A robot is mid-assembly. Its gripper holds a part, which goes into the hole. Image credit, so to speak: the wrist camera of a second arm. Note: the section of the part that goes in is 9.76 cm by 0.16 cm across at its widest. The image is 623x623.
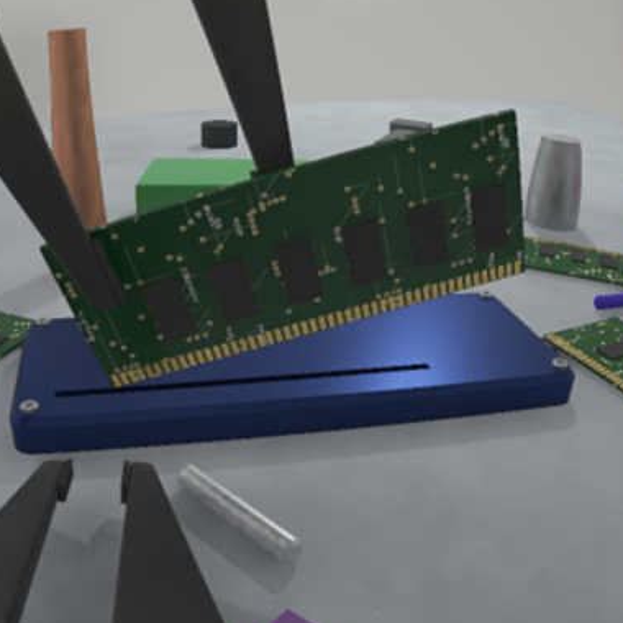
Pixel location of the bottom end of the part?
[320, 328]
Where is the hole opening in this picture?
[249, 380]
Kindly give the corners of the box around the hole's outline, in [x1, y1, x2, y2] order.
[58, 363, 428, 397]
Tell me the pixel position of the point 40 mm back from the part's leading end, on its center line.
[277, 173]
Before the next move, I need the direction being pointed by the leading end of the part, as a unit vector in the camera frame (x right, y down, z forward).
[0.31, 0.72, 0.62]
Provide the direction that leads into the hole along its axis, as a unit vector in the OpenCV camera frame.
[0.03, 0.88, 0.47]
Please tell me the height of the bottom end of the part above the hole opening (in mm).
23.0 mm
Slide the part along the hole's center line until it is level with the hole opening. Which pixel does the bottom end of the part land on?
[313, 416]
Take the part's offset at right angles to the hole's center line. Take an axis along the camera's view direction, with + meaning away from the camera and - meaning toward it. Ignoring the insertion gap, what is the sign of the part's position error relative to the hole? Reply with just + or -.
-
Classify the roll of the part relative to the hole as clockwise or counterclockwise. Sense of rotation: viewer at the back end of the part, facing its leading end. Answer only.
clockwise
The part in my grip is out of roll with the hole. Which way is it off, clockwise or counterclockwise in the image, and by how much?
Clockwise, by 5°.
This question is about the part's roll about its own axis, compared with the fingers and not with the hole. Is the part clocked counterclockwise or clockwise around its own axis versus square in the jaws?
clockwise
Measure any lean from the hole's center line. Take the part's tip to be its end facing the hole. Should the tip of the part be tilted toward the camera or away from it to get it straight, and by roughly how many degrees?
Toward the camera, 15°
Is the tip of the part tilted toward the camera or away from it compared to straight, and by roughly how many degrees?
Away from the camera, 15°
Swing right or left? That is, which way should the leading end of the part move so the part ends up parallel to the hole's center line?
left
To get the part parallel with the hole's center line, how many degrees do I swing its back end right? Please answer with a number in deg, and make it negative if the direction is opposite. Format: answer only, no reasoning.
+15
